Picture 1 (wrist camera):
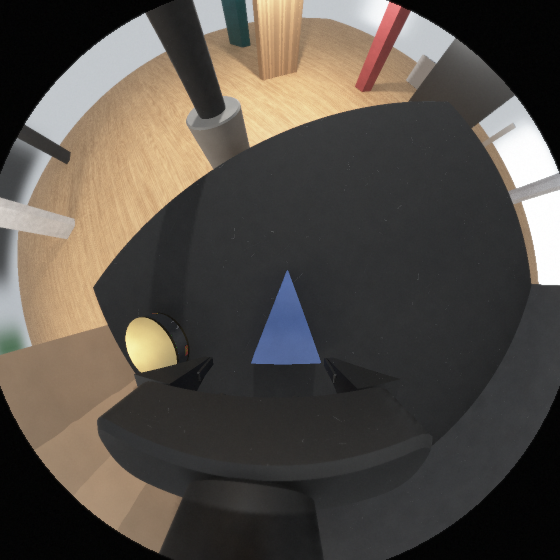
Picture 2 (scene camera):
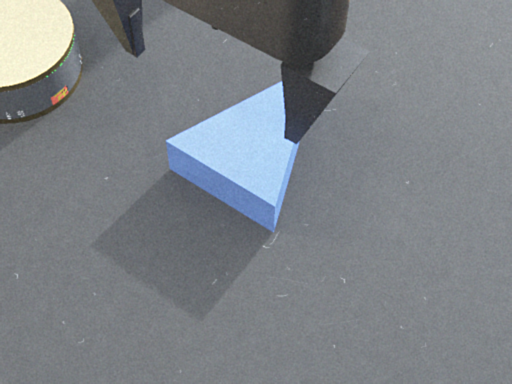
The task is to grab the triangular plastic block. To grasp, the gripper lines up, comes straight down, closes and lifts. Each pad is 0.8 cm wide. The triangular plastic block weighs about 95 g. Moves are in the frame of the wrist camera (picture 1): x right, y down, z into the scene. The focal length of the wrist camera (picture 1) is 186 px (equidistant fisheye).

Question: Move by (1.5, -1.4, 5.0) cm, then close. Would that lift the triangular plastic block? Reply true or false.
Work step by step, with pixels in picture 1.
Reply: Open fingertips: (240, 331) and (327, 330)
Their height above the table: 1.6 cm
Way in: clear.
The fingers overlap it by 1.2 cm from their tips.
Width at the pads: 5.2 cm
Once gripped, the pads press on it about 20° from head-on.
Weight: about 95 g
Center of mass: (286, 331), 0.1 cm horizontally from the middle of where it's gripped
The pads can hold that.
Answer: true
